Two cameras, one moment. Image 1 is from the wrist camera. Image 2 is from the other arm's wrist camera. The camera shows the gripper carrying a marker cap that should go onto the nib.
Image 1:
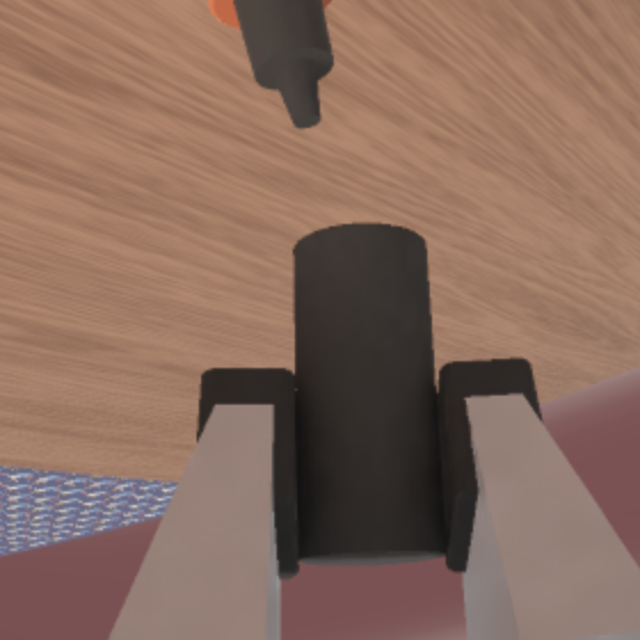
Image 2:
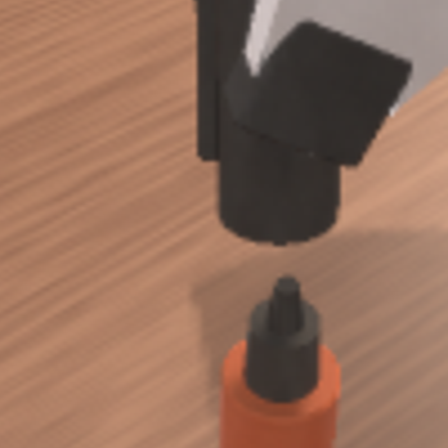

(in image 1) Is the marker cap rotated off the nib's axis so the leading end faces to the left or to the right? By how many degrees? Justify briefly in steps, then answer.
Leading end at (359, 246)
30 mm back along its center line: (369, 475)
If it were straight, that would be at (417, 469)
The difference has a component of 48.0 px to the left
At about 8.36 px/mm, that's 48.0 / 8.36 = 5.7 mm
Its rear end leans asin(5.7 / 30) = 11° that way, so its leading end points to the right
Answer: 11 deg right

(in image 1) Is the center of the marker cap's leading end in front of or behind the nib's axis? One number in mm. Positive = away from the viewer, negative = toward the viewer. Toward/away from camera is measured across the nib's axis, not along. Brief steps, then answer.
Image 1: leading end at (359, 246), nib at (307, 122)
Image 2: leading end at (278, 213), nib at (287, 284)
Let g be the gap along the axis, d the offset away from image 1's camera, and s the offset to the right in image 1
s ≈ 2.7 mm
In image 1 it looks 17.4 mm out along the axis: 0.9 g + 0.44 d = 17.4
In image 2 it looks -2.1 mm across the axis (right is positive): -0.94 d + 0.34 s = -2.1
Solving: g = 17.8 mm, d = 3.2 mm
Answer: 3.2

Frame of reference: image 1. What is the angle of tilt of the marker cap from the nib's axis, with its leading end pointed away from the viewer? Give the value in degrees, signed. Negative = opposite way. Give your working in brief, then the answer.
If it were straight, the marker cap would be seen about 70° from end-on
It's seen about 69° from end-on
Its rear end leans 70 - 69 = 1° toward the viewer, so its leading end points away from the viewer
Answer: 1
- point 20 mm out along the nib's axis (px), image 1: (341, 259)
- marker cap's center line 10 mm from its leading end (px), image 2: (279, 151)
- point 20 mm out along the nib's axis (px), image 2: (294, 186)
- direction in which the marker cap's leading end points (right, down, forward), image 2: [-0.01, 0.83, 0.56]
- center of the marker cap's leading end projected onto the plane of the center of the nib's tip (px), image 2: (272, 300)
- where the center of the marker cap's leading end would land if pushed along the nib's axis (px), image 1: (329, 127)

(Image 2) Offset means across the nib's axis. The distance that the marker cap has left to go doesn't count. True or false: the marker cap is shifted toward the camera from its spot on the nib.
True
